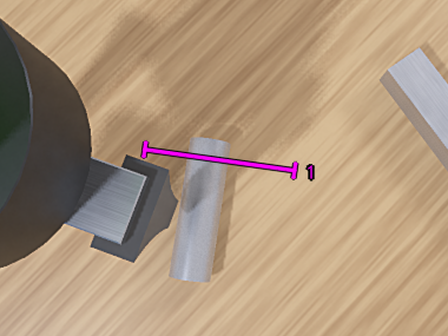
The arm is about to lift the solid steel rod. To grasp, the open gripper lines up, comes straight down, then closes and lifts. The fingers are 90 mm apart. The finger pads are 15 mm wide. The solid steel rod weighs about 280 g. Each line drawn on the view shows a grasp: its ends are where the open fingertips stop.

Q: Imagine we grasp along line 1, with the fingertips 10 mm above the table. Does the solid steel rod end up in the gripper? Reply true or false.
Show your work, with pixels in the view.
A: Open fingertips: (144, 149) and (294, 170)
Way in: clear.
The fingers overlap it by 15 mm from their tips.
Width at the pads: 24 mm
Once gripped, the pads press on it head-on.
Weight: about 280 g
Center of mass: (200, 208), 30 mm horizontally from the middle of where it's gripped
The pads can hold that.
Answer: true
